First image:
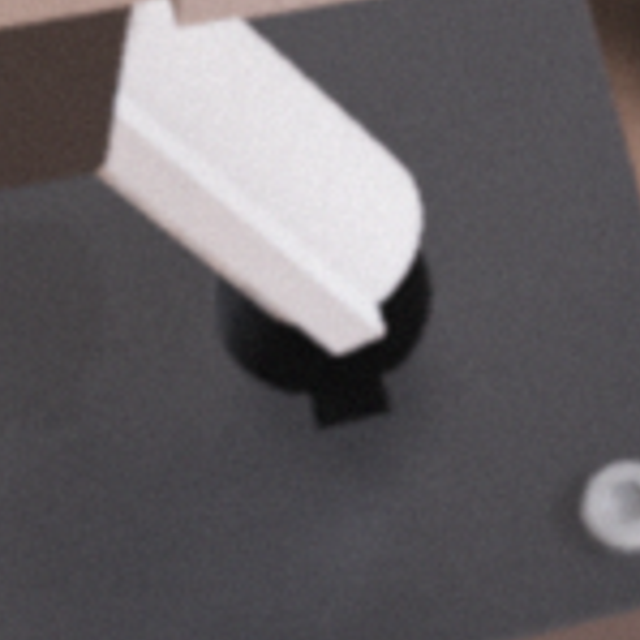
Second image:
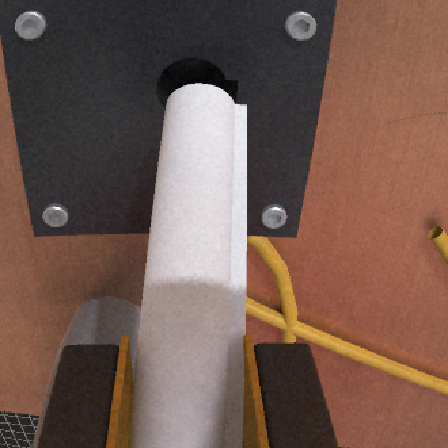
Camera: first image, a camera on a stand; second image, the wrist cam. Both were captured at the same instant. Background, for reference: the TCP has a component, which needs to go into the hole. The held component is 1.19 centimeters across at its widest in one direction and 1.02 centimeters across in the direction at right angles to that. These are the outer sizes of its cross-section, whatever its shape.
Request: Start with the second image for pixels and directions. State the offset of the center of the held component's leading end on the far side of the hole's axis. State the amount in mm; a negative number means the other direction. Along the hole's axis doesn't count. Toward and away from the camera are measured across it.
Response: -0.6
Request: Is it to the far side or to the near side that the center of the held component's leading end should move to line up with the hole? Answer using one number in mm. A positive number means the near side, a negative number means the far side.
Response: -0.6
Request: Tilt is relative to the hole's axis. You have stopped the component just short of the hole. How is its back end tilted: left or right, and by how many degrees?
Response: Left, 5°
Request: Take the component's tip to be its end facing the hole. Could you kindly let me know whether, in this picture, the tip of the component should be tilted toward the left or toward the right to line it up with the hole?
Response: The tip should be tilted toward the left.
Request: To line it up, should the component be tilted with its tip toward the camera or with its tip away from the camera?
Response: Tilt it 20° with its tip away from the camera.
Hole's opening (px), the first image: (321, 296)
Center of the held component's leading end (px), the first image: (328, 232)
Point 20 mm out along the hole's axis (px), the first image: (301, 144)
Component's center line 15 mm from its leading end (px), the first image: (207, 130)
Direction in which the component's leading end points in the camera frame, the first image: [0.25, 0.38, 0.89]
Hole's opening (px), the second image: (192, 90)
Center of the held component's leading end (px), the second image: (200, 109)
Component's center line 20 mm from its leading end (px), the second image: (192, 211)
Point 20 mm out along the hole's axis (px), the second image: (193, 137)
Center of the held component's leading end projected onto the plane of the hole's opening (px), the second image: (198, 86)
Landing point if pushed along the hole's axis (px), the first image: (338, 312)
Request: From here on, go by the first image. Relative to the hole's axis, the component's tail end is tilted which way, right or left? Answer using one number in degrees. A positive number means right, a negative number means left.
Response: -21
